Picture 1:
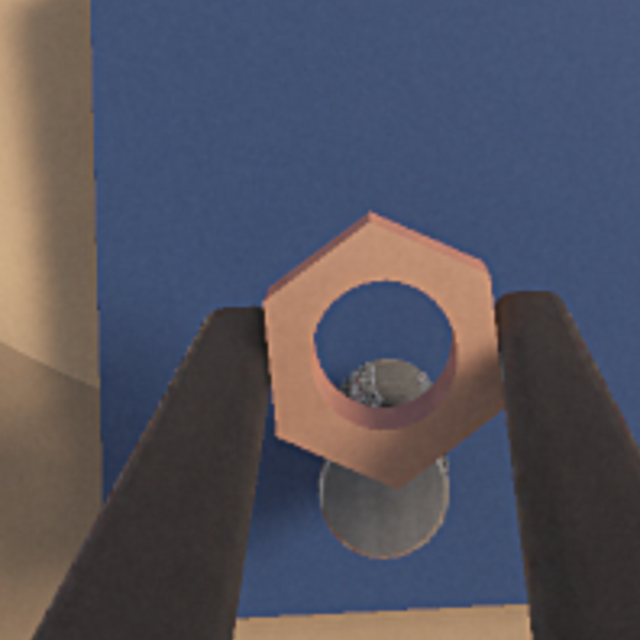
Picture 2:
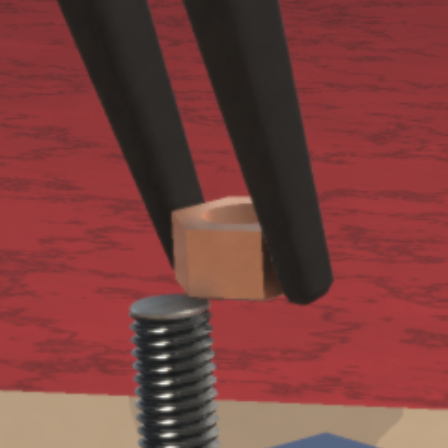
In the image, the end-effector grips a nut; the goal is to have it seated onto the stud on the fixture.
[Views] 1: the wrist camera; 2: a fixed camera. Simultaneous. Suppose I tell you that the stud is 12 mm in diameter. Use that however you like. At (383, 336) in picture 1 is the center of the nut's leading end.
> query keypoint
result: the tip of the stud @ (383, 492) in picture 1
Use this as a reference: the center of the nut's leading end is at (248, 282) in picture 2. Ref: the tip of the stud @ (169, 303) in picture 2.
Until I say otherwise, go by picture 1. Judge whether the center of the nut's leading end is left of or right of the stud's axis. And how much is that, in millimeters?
0.1 mm left

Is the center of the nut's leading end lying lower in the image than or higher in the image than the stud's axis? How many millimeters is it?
13.7 mm higher

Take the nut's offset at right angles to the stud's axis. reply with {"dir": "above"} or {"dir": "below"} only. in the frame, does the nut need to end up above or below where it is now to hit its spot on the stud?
{"dir": "below"}
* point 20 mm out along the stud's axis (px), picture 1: (380, 553)
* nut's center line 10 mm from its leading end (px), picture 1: (384, 354)
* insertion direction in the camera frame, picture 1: [-0.01, 0.11, 0.99]
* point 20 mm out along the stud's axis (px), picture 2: (160, 165)
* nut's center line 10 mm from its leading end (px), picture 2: (244, 215)
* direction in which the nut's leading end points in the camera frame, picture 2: [0.08, 0.95, 0.30]
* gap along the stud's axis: 0.4 mm
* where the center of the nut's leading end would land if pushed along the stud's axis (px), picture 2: (248, 285)
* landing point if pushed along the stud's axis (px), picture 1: (383, 335)

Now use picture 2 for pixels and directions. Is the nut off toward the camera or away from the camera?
away from the camera

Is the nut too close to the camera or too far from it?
Too far

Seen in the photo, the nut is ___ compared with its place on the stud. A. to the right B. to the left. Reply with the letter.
A
